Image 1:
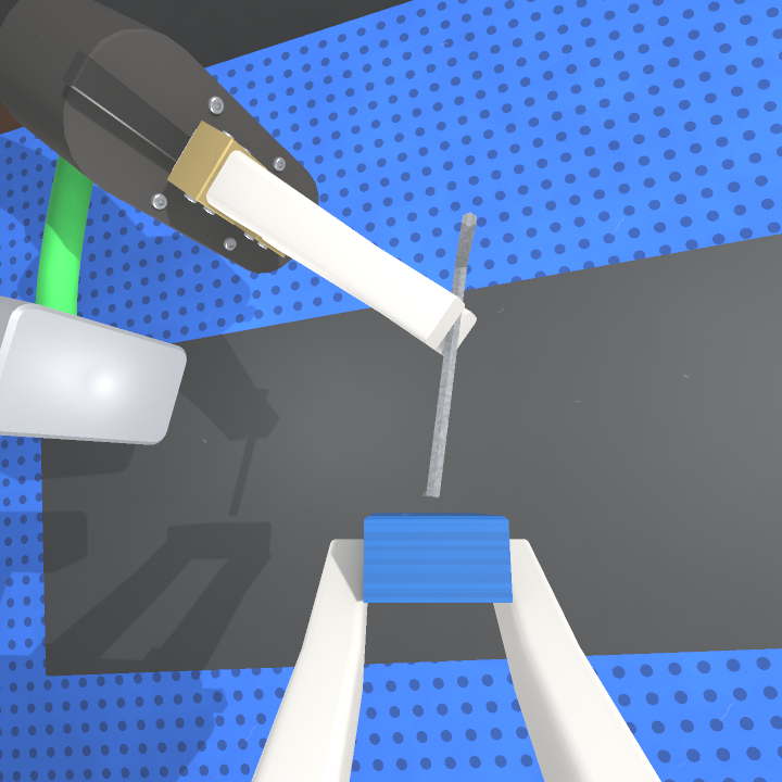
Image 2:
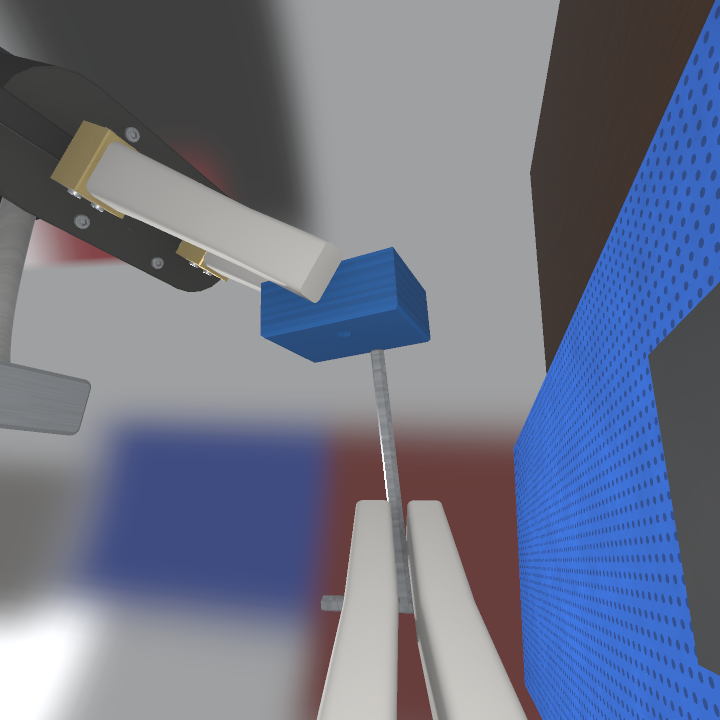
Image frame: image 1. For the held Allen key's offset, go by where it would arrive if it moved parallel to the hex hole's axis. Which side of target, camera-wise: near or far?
Far.
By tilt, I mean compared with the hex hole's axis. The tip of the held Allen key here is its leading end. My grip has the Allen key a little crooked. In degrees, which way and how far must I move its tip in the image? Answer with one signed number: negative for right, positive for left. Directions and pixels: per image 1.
-8°
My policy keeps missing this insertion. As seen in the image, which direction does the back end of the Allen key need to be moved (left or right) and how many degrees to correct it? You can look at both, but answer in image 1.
Left, 8 degrees
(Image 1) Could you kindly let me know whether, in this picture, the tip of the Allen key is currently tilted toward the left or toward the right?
The tip is tilted toward the left.
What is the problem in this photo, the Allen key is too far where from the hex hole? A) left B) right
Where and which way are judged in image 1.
B
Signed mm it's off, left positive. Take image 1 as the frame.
-6 mm
